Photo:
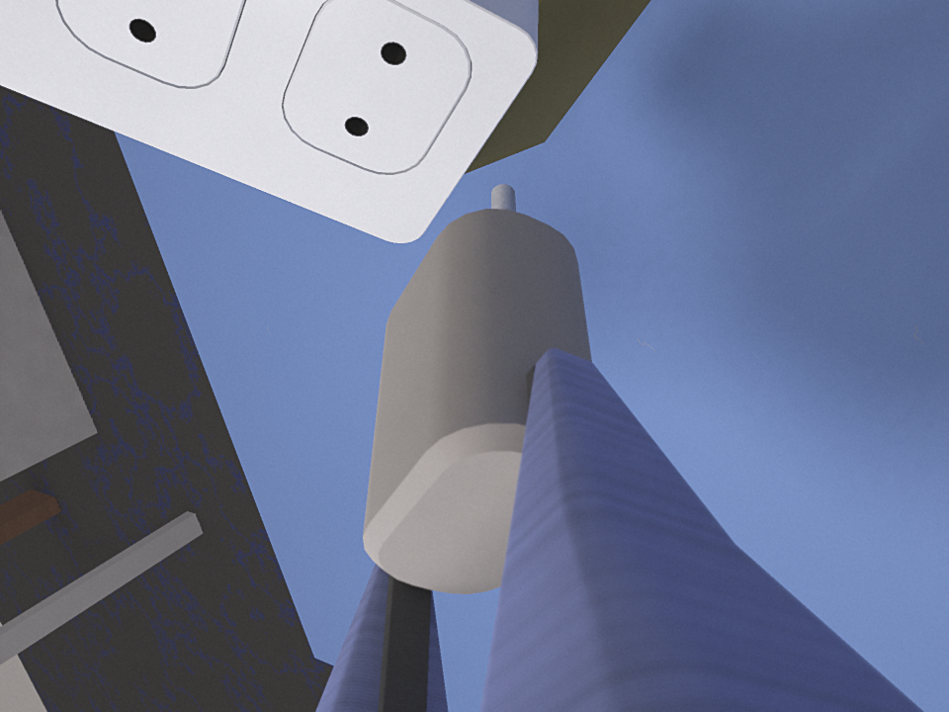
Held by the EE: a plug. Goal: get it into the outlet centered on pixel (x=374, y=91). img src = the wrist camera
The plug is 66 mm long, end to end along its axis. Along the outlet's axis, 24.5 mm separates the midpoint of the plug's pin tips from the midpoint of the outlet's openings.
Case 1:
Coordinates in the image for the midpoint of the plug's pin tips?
(478, 230)

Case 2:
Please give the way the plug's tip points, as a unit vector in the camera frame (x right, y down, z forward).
[0.00, -0.71, 0.70]

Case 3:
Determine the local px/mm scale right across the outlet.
5.2

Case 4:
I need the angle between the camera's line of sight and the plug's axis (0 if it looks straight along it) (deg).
37 degrees

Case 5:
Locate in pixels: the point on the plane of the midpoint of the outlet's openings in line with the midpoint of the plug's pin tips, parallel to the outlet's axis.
(484, 147)

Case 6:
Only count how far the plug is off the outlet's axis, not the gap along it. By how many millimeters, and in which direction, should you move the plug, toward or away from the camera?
8.9 mm toward the camera

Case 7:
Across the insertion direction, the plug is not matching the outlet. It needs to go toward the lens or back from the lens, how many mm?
Toward the lens, 8.9 mm.

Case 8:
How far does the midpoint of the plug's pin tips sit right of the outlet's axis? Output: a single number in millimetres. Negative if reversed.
+23.4

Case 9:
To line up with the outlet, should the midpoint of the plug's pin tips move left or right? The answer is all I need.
Left

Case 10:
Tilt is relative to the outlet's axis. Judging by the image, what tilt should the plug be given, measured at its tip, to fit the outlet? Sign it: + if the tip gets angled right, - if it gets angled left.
2°

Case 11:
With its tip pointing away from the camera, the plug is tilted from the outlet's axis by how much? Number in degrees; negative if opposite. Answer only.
+8

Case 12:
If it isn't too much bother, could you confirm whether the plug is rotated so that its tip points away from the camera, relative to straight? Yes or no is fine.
Yes

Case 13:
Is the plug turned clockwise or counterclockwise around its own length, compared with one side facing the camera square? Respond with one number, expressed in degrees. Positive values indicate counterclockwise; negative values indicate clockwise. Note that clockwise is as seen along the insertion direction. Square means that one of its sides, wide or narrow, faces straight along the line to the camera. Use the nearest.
-28

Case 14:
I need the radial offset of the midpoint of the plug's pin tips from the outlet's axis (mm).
25.0 mm
